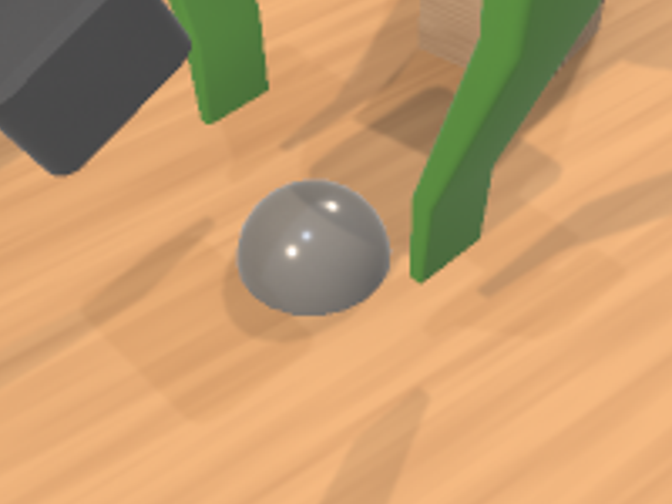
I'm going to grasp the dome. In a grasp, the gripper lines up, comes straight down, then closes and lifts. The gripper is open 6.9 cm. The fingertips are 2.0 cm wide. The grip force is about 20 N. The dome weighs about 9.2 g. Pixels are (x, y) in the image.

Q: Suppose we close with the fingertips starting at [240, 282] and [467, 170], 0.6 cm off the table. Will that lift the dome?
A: Yes.
